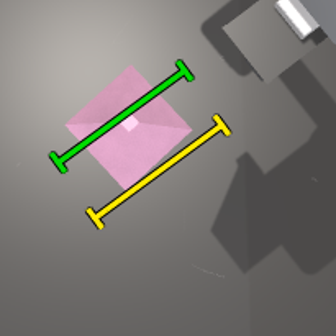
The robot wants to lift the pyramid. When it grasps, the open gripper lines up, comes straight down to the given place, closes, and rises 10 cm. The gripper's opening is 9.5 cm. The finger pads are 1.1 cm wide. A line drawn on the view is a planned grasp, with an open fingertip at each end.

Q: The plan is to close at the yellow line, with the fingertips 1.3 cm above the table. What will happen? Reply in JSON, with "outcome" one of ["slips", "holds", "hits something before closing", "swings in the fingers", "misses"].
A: {"outcome": "misses"}
